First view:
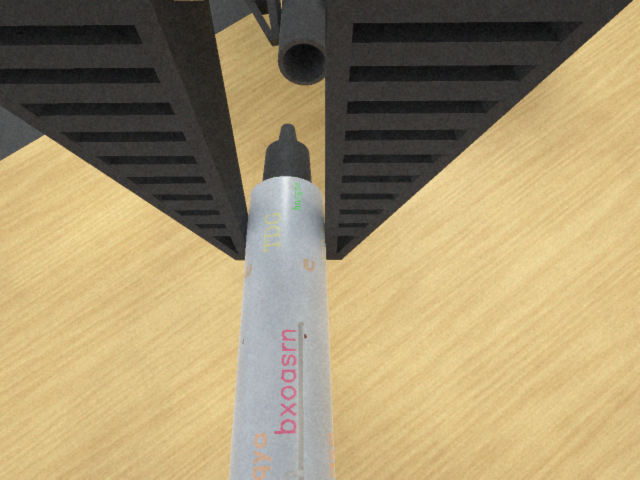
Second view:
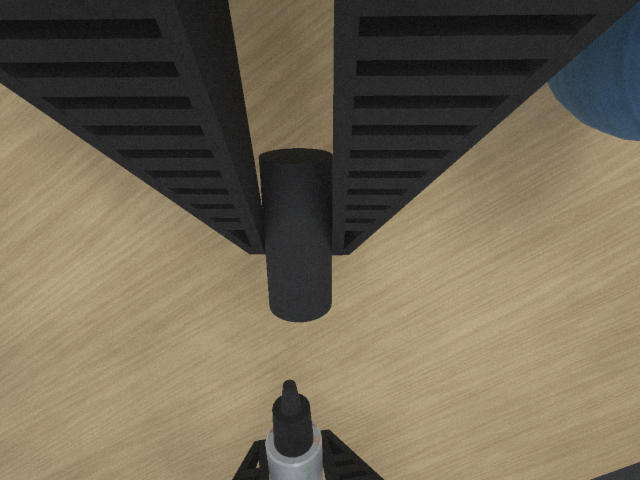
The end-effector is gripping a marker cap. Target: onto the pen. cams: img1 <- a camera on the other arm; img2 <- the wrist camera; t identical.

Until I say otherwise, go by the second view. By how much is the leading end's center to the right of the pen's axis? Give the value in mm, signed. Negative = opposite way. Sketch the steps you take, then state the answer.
Leading end at (300,304), pen at (289,384)
Gap along the axis ≈ 28.9 mm
Pushed straight on, it lands at (305,381)
Its miss has a component of 15.9 px to the right
Scale that way ≈ 3.25 px/mm
Offset = 15.9 / 3.25 = 4.9 mm
Final answer: 4.9

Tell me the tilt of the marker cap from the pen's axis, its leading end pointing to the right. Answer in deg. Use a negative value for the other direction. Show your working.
Leading end at (300,304)
30 mm back along its center line: (297,201)
If it were straight, that would be at (294,202)
The difference has a component of 2.7 px to the right
At about 4.08 px/mm, that's 2.7 / 4.08 = 0.7 mm
Its rear end leans asin(0.7 / 30) = 1° that way, so its leading end points to the left
Final answer: -1
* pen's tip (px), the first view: (288,128)
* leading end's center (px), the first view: (304,63)
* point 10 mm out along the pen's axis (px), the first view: (288,104)
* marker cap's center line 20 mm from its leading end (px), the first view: (305,27)
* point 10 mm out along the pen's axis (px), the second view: (287,359)
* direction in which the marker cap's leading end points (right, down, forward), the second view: [0.01, 0.91, 0.41]
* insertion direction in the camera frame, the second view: [0.03, 0.90, 0.43]
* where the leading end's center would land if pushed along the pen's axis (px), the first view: (305,128)
